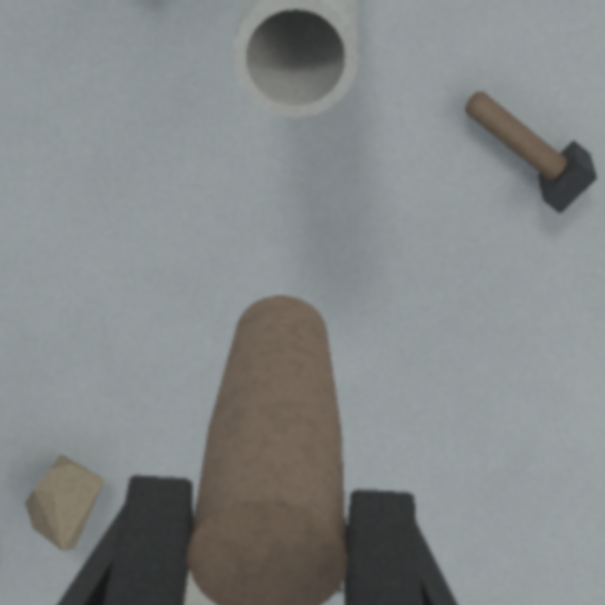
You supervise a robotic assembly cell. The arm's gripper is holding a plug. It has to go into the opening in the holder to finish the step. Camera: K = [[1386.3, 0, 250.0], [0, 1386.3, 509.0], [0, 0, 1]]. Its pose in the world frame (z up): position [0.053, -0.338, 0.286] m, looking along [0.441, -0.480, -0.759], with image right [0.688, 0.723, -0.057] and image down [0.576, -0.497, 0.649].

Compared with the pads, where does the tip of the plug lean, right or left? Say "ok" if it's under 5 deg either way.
ok
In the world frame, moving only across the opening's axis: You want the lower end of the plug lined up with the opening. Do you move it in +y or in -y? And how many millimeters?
+y, 3 mm
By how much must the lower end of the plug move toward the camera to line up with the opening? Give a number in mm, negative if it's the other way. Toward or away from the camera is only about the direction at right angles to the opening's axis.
5
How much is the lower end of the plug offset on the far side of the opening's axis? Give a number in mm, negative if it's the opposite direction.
5
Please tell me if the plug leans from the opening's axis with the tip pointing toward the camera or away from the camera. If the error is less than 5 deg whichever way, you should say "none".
none
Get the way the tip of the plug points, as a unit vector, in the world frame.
[0.02, -0.02, -1.00]
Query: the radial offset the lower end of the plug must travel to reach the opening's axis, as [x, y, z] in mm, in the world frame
[-4.2, 3.0, 0.0]
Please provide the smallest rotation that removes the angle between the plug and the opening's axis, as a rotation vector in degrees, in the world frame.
[1, 1, 0]
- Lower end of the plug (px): (281, 335)
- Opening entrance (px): (295, 58)
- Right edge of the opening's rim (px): (345, 62)
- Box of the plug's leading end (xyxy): [235, 295, 327, 374]
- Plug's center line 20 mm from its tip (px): (275, 433)
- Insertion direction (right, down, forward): [0.06, -0.65, 0.76]
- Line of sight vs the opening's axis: 22.6 deg
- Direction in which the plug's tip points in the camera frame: [0.05, -0.63, 0.78]
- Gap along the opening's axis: 70 mm
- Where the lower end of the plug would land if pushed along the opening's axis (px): (299, 90)
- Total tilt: 1.6 deg
